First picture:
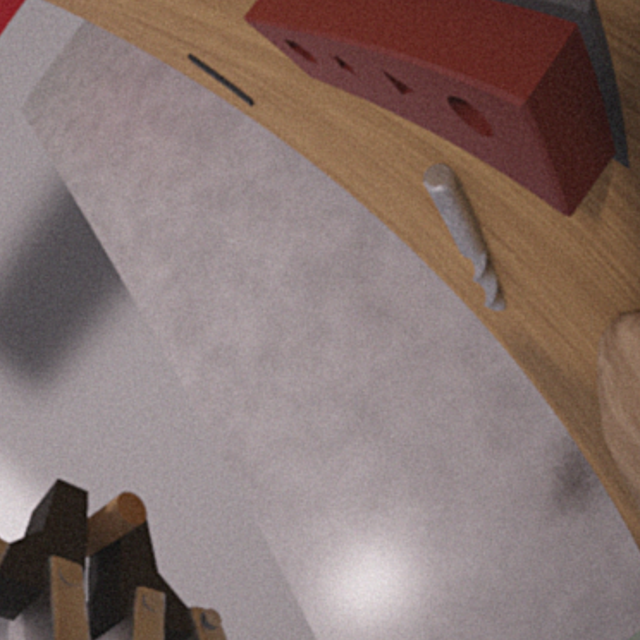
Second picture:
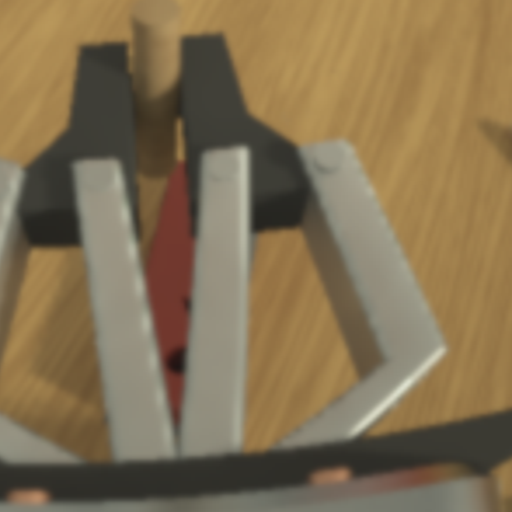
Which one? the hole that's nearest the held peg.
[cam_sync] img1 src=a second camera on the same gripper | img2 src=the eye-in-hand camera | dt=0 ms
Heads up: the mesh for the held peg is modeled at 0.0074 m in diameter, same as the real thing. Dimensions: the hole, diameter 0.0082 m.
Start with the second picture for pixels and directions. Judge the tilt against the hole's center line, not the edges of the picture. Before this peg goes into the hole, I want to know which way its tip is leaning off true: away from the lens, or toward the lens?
Toward the lens
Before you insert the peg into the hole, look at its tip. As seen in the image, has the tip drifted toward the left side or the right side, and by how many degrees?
The left side, 3 degrees
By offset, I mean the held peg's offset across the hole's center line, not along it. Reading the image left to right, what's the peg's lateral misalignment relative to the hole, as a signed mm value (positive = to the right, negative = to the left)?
-3.0 mm
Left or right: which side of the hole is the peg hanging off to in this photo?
left
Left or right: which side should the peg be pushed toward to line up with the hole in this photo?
right
